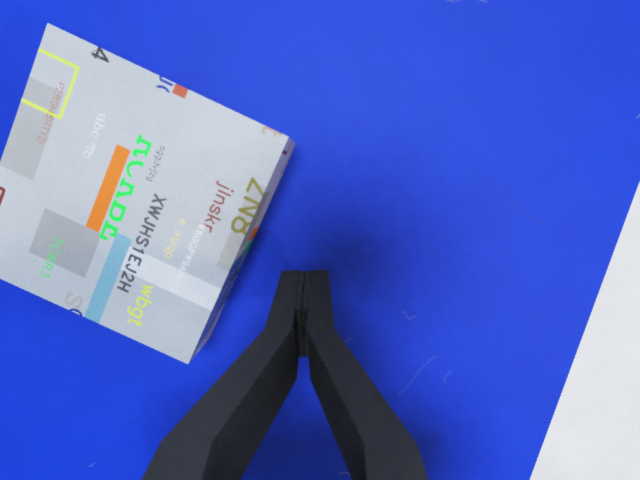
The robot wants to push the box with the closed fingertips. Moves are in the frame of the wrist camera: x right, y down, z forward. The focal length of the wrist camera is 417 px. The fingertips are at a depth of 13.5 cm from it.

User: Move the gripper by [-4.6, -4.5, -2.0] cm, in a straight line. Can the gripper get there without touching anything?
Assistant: No

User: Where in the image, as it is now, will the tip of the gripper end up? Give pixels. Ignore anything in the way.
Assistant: [139, 141]

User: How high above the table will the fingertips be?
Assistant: 3.0 cm

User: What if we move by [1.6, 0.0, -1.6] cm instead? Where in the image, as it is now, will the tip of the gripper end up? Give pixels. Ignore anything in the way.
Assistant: [361, 302]

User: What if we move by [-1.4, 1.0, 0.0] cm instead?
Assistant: [263, 326]
